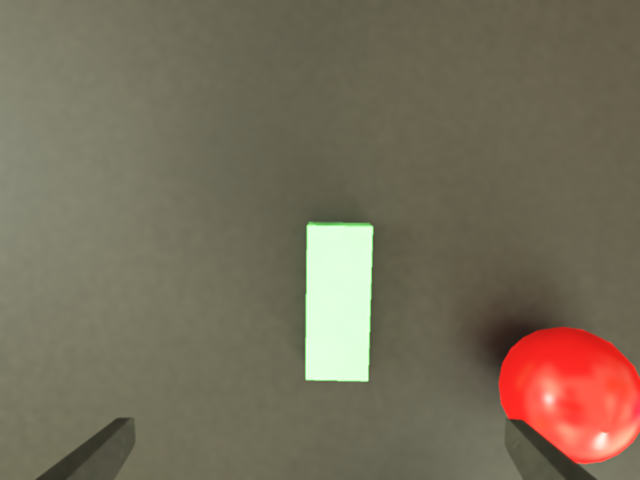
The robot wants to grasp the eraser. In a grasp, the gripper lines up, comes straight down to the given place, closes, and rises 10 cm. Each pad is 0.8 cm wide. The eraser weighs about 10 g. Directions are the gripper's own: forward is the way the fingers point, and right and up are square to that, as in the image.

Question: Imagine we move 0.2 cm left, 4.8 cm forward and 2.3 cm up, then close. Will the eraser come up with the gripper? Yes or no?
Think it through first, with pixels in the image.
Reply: Open fingertips: [183, 289] and [448, 289]
Their height above the table: 0.7 cm
Way in: clear.
The fingers overlap it by 0.4 cm from their tips.
Width at the pads: 2.1 cm
Once gripped, the pads press on it head-on.
Weight: about 10 g
Center of mass: [337, 300], 0.4 cm horizontally from the middle of where it's gripped
The pads can hold that.
Answer: Yes
